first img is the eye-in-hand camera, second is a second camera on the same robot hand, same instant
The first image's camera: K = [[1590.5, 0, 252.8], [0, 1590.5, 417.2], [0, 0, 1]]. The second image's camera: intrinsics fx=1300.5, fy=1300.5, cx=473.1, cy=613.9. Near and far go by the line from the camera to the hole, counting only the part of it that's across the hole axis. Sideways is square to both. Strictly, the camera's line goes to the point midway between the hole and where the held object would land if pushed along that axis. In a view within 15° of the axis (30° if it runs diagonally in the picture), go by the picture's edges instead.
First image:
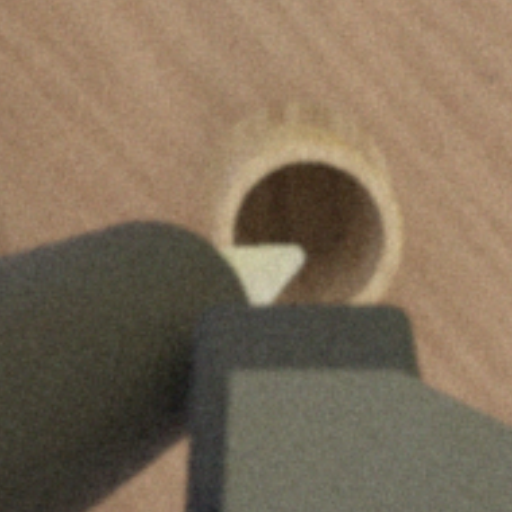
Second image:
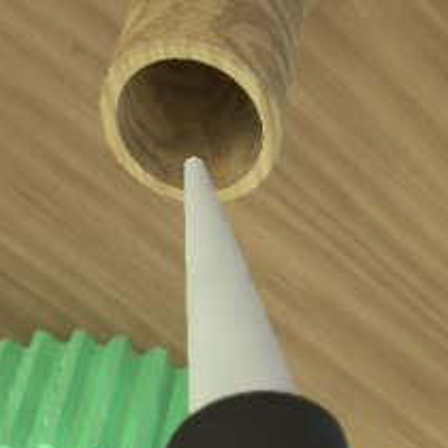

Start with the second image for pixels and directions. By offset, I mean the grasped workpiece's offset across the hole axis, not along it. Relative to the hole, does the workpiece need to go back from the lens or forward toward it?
Back from the lens, 1 mm.
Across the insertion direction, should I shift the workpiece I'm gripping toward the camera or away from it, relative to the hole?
I should shift it away from the camera.
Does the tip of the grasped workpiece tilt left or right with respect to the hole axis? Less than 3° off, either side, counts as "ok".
Left
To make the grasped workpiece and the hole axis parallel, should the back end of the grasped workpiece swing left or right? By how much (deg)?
Left, 13°
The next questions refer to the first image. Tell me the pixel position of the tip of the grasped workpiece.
(292, 256)
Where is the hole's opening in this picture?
(308, 238)
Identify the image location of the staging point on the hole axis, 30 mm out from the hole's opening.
(325, 293)
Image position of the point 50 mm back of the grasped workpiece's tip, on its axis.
(44, 381)
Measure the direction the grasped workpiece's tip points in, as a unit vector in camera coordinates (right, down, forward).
[0.25, -0.21, 0.95]
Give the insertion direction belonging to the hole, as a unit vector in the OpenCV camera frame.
[0.00, -0.22, 0.97]
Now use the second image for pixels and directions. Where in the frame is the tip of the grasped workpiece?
(194, 166)
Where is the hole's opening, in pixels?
(190, 128)
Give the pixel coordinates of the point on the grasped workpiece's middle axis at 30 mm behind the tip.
(246, 414)
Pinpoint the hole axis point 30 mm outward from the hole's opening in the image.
(129, 360)
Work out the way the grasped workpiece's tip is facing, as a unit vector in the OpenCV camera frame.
[-0.25, -0.75, 0.61]
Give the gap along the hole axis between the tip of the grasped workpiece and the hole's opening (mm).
7 mm
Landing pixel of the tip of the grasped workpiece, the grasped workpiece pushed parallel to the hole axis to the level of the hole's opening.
(205, 120)
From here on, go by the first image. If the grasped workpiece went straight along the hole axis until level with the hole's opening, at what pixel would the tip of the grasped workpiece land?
(290, 246)
